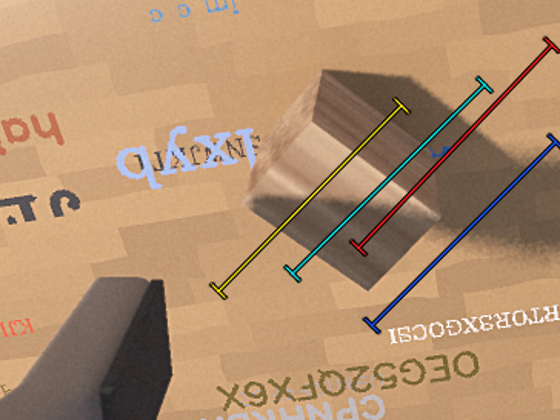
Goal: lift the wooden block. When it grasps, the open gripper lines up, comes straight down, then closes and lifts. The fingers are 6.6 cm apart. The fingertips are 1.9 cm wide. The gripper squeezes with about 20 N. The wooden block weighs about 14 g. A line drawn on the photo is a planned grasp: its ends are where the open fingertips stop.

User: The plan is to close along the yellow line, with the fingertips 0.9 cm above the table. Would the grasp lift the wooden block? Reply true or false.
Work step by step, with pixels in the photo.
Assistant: Open fingertips: [218, 291] and [401, 105]
Way in: clear.
The fingers overlap it by 2.0 cm from their tips.
Width at the pads: 2.2 cm
Once gripped, the pads press on it head-on.
Weight: about 14 g
Center of mass: [344, 174], 0.0 cm horizontally from the middle of where it's gripped
The pads can hold that.
Answer: true
